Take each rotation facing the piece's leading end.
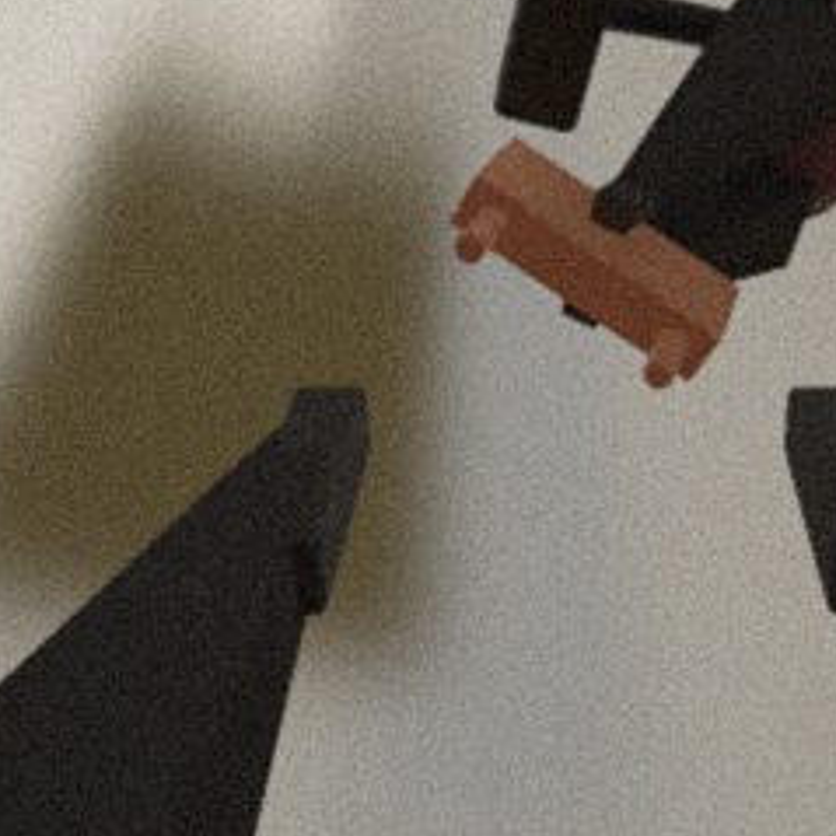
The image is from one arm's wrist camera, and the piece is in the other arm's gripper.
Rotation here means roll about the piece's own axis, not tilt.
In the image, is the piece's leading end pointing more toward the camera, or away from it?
Toward

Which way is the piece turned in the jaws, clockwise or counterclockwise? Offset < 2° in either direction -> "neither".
Clockwise

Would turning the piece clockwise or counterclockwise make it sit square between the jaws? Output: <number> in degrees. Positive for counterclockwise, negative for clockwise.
15
